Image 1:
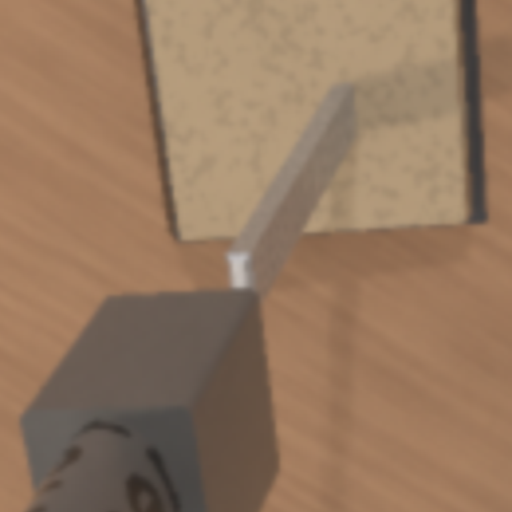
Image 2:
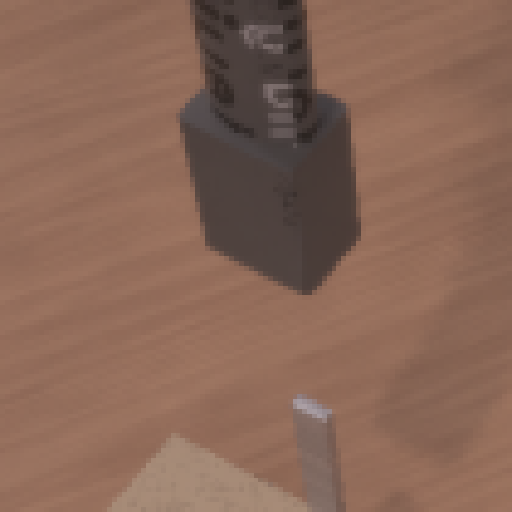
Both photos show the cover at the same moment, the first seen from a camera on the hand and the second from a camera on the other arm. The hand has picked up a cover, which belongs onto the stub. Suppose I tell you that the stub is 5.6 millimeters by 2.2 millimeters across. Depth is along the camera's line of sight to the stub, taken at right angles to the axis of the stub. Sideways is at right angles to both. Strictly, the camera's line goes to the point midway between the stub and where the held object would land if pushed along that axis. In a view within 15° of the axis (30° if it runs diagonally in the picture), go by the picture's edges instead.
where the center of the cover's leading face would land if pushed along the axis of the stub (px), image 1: (269,254)
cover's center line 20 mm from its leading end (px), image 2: (264,114)
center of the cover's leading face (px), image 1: (193,386)
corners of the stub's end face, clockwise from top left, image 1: (231,262), (244,262), (249,308), (237,309)
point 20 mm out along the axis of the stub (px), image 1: (184,381)
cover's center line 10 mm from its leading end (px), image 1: (159,443)
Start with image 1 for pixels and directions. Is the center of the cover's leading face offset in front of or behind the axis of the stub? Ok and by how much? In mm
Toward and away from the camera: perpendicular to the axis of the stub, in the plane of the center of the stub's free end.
4.0 mm in front
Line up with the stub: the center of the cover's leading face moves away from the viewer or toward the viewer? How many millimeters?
4.0 mm away
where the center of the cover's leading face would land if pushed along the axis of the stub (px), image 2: (306,381)
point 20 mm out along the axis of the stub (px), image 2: (295,304)
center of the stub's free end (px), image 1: (240,286)
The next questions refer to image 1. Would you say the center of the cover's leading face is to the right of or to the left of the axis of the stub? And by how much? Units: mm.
0.8 mm right
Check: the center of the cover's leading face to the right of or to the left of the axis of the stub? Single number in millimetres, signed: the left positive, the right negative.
-0.8
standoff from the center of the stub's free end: 27.0 mm
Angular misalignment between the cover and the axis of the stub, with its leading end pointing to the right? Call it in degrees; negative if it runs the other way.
0
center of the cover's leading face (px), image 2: (284,241)
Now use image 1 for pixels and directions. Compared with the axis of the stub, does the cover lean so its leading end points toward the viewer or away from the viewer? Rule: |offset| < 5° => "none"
none
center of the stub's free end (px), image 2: (310,404)
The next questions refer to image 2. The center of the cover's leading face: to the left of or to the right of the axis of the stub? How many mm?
0.2 mm left
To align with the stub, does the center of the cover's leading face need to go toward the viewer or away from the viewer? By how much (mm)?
4.1 mm toward
